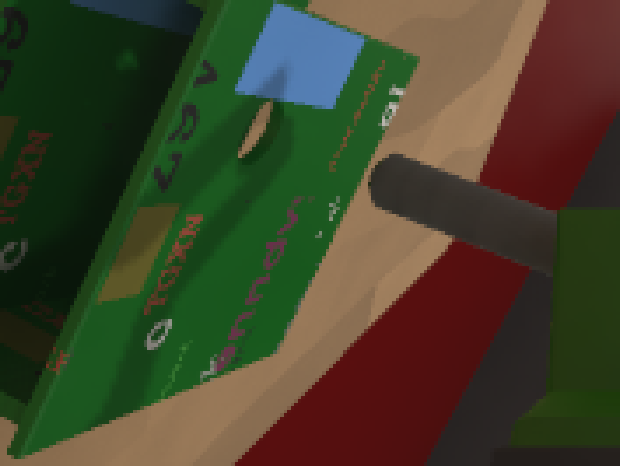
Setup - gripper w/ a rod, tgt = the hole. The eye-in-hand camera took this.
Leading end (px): x=379, y=177
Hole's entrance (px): x=261, y=132
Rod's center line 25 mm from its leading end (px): x=530, y=235
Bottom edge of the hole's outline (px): x=243, y=165
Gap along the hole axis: 16.4 mm

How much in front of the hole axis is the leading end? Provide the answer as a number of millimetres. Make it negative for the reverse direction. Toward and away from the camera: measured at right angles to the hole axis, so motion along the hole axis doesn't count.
-4.7

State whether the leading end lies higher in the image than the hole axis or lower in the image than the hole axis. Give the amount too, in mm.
Higher, 2.4 mm

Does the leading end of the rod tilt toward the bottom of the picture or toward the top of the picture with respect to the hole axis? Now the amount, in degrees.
Down, 7°

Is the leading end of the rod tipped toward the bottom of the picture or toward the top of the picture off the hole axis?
Down

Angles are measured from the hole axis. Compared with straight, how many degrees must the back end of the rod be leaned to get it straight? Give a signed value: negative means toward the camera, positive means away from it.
+13°
